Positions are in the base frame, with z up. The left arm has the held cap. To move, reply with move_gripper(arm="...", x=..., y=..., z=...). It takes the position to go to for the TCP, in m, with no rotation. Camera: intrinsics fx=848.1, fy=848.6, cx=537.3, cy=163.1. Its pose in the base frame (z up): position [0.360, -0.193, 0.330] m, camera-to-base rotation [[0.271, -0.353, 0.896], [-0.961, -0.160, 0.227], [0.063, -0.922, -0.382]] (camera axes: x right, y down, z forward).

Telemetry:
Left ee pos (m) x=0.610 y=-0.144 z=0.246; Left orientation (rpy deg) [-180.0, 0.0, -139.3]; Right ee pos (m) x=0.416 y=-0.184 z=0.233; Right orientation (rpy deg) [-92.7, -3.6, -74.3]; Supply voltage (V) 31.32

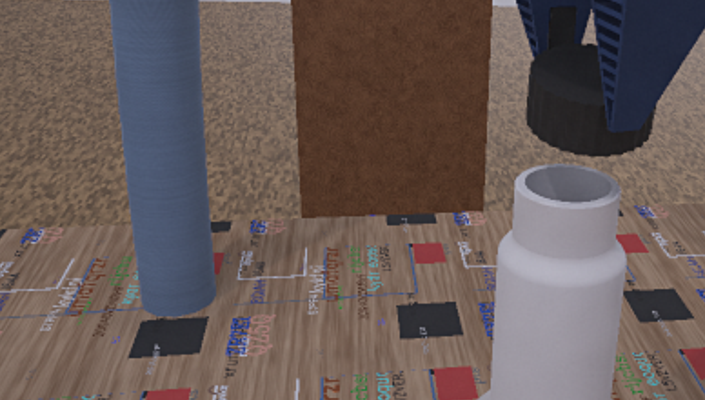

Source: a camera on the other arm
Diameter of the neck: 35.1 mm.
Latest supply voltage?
31.32 V
